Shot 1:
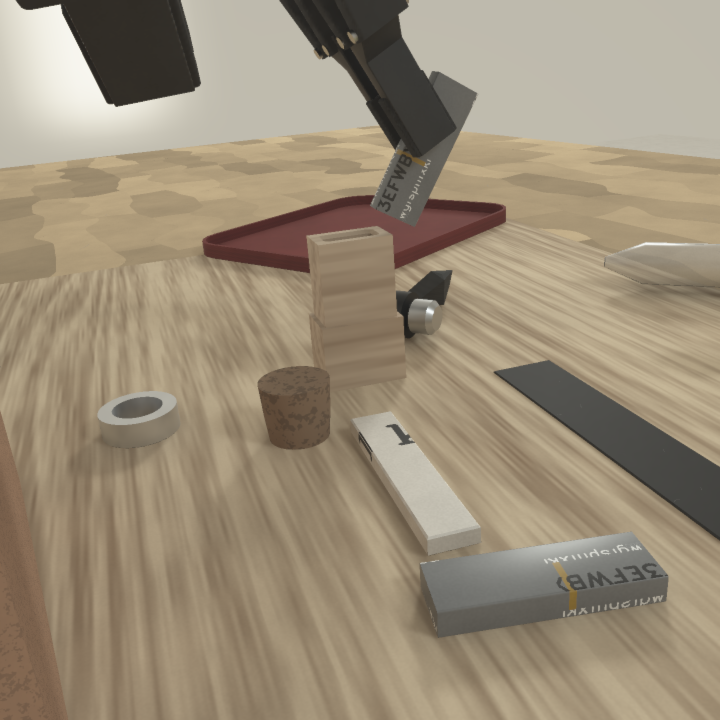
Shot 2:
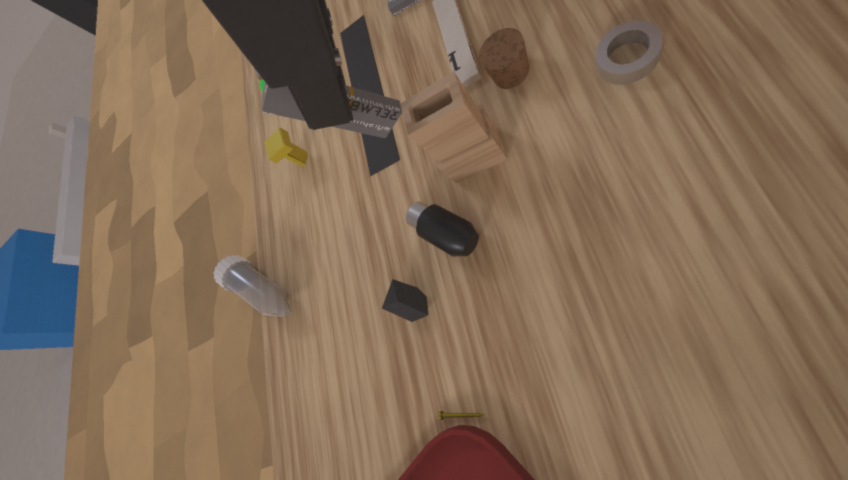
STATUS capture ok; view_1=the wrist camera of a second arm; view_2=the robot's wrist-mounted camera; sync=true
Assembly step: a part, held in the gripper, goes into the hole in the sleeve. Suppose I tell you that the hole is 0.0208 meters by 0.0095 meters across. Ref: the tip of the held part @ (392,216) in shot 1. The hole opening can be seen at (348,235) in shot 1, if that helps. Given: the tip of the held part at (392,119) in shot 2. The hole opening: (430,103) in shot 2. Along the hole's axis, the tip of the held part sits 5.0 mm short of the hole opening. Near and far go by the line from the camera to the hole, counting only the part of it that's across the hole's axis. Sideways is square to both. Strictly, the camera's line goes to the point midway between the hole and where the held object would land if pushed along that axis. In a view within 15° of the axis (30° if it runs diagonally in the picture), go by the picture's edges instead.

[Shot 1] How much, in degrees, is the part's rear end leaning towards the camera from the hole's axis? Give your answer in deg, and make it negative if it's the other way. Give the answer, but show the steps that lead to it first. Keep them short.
If it were straight, the part would be seen about 79° from end-on
It's seen about 87° from end-on
Its rear end leans 87 - 79 = 8° further from the camera, so its tip points nearer to the camera
Answer: -8
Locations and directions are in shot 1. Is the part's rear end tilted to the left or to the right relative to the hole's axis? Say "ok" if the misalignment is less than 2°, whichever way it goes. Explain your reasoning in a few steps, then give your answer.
Tip at (392,216)
50 mm back along its center line: (446,100)
If it were straight, that would be at (385,88)
The difference has a component of 61.7 px to the right
At about 2.54 px/mm, that's 61.7 / 2.54 = 24.3 mm
Its rear end leans asin(24.3 / 50) = 29° that way, so its tip points to the left
Answer: right
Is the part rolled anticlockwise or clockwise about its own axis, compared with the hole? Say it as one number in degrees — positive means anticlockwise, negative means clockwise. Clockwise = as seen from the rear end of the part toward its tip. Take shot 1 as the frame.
-1
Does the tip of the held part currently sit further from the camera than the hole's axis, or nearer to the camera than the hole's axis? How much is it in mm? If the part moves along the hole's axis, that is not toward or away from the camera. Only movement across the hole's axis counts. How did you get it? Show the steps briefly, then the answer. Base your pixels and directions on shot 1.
Shot 1: tip at (392,216), hole at (348,235)
Shot 2: tip at (392,119), hole at (430,103)
Let g be the gap along the axis, d the offset away from shot 1's camera, and s the offset to the right in shot 1
s ≈ 18.4 mm
In shot 1 it looks 6.3 mm out along the axis: 0.98 g + 0.22 d - 0.01 s = 6.3
In shot 2 it looks 7.5 mm out along the axis: 0.68 g - 0.58 d + 0.44 s = 7.5
Solving: g = 5.1 mm, d = 7.0 mm
Answer: further, 7.0 mm
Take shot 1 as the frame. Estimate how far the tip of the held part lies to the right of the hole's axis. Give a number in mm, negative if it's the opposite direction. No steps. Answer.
18.4
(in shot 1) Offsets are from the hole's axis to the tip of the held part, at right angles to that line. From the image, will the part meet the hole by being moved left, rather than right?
Yes
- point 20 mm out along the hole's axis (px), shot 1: (345,185)
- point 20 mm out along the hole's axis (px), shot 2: (409,79)
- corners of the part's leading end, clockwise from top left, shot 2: (399,99), (402,113), (385,138), (382,126)
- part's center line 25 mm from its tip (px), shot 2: (343,107)
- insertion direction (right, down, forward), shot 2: [0.48, 0.20, 0.85]
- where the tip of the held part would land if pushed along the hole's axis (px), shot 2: (397,124)
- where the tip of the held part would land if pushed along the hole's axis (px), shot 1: (393,228)
